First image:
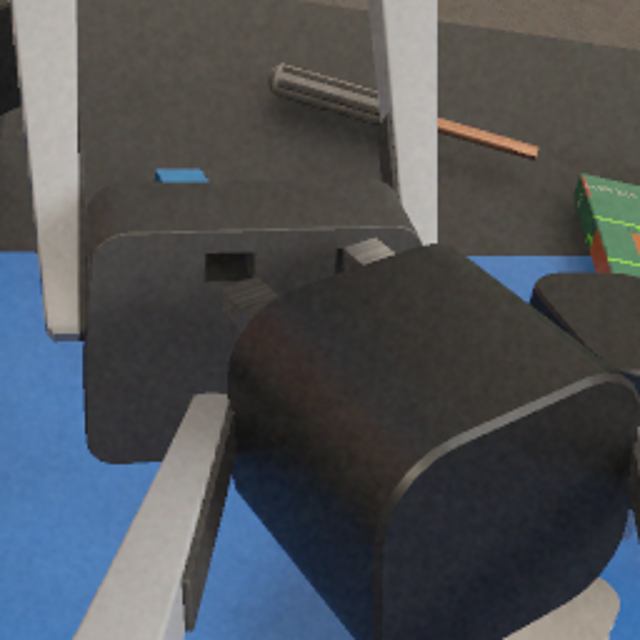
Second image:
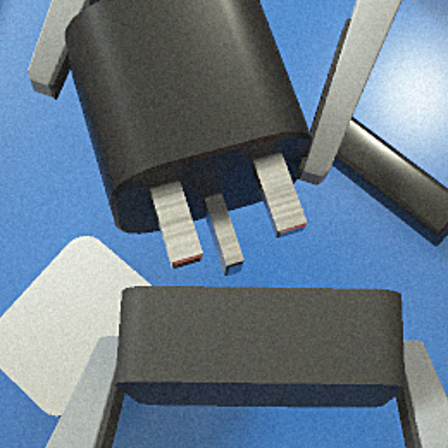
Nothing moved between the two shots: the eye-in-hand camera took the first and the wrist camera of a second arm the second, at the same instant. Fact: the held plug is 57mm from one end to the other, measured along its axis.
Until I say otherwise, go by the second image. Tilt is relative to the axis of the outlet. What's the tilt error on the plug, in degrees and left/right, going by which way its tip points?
19° right
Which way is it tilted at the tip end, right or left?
right
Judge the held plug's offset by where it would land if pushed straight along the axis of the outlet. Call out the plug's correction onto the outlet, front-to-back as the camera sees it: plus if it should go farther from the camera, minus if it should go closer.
+4.1 mm
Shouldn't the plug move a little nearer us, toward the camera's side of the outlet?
No
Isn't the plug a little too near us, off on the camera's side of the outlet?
Yes
